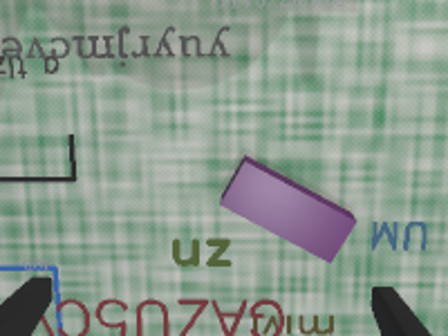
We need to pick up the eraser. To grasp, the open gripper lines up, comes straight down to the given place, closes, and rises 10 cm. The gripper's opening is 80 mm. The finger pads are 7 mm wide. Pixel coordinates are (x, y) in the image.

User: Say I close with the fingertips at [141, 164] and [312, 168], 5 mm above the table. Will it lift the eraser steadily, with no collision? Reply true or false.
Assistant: false
